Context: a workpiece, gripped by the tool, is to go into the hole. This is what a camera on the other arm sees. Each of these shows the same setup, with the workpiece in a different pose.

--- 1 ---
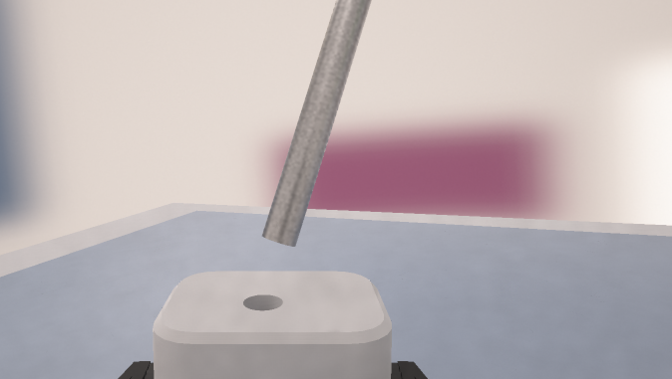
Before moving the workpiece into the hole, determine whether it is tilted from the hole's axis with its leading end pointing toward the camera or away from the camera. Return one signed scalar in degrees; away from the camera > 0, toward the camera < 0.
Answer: -10
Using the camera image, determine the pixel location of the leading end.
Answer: [278, 240]
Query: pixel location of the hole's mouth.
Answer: [263, 302]
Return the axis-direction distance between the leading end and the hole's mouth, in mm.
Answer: 12.3 mm

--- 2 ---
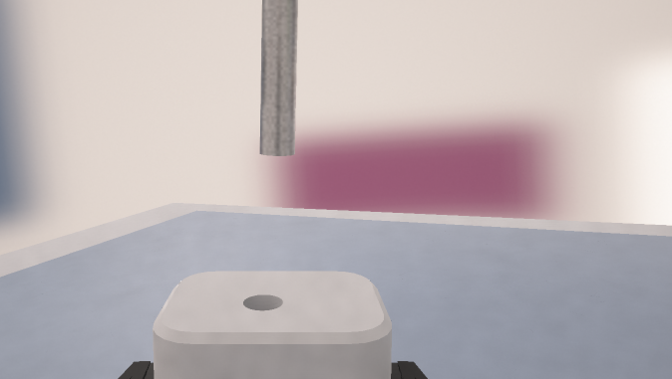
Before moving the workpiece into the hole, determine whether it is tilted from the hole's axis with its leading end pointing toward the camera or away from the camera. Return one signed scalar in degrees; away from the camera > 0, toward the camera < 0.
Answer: 0
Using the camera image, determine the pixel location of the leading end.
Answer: [277, 153]
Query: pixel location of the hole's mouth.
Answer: [263, 302]
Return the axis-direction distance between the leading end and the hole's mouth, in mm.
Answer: 28.7 mm

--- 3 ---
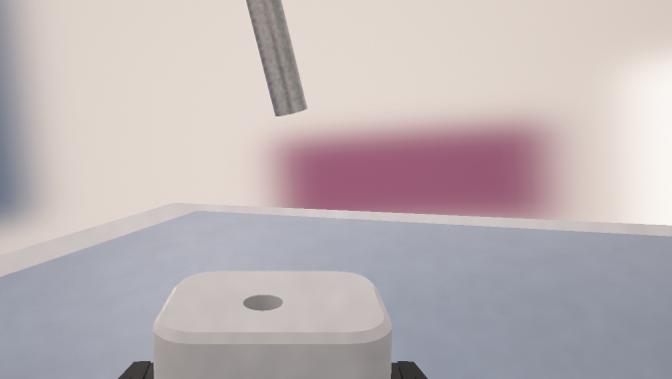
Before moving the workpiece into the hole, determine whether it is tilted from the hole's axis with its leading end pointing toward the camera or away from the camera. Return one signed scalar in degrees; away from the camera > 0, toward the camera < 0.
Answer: 3
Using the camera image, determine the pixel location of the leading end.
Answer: [291, 112]
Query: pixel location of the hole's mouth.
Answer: [263, 302]
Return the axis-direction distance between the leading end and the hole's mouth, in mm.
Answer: 36.4 mm

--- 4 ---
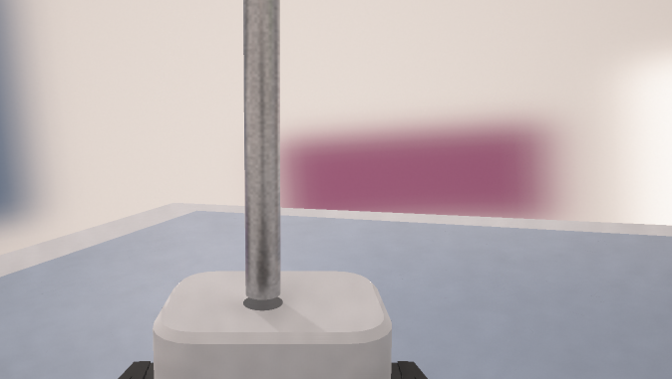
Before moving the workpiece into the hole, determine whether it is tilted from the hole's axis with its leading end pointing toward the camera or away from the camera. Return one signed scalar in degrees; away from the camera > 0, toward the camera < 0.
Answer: 0
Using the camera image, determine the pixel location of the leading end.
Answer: [263, 293]
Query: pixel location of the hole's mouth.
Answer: [263, 302]
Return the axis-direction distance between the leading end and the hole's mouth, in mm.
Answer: 1.9 mm

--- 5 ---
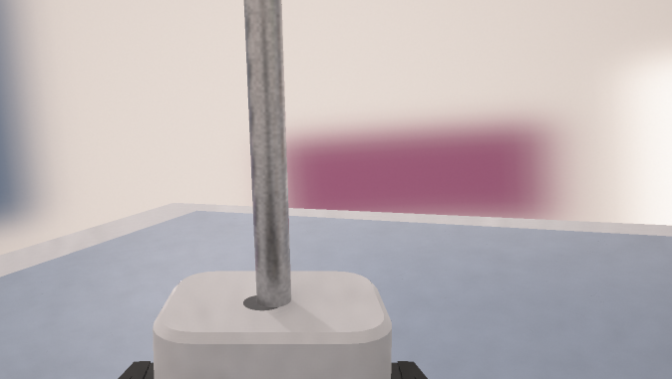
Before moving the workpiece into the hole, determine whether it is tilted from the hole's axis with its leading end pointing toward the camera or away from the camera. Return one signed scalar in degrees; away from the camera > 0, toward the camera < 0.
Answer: 3
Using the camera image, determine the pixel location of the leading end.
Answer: [274, 299]
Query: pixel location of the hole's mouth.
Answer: [263, 302]
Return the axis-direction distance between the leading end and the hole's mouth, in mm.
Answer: 0.4 mm

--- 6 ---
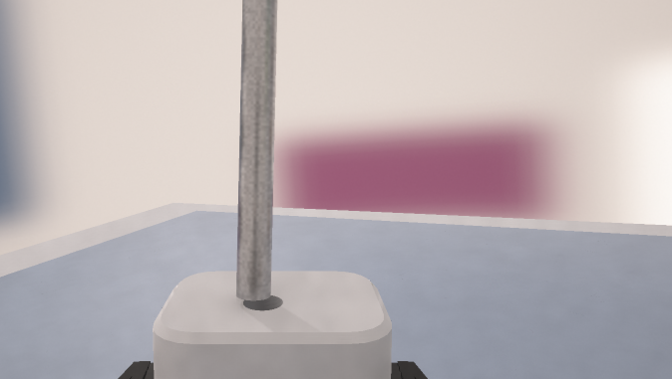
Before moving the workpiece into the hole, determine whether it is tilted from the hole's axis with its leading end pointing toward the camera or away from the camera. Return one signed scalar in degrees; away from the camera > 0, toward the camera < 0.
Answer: -5
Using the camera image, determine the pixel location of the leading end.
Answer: [253, 295]
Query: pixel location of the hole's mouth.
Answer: [263, 302]
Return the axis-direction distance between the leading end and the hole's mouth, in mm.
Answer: 1.2 mm

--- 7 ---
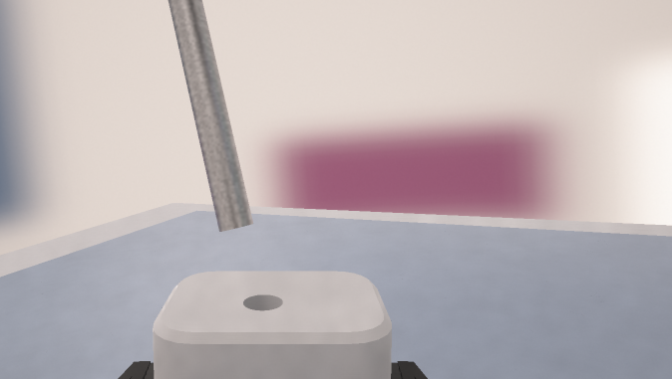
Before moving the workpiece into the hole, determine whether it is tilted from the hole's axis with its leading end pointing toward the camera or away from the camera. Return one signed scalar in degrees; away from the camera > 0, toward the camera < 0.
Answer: -13
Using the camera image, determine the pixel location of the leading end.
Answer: [236, 227]
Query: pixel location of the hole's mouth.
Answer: [263, 302]
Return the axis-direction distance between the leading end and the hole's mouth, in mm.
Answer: 14.3 mm

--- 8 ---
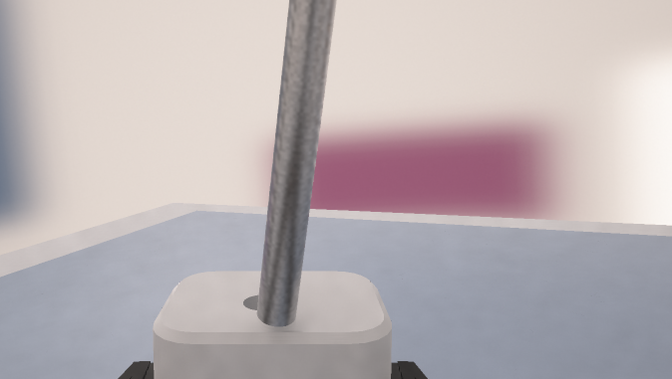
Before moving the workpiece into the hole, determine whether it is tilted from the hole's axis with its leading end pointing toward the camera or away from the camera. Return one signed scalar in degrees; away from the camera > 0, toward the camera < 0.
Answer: 12
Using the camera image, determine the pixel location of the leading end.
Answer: [276, 314]
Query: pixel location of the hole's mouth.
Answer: [263, 302]
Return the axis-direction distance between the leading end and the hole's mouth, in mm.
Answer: 2.6 mm
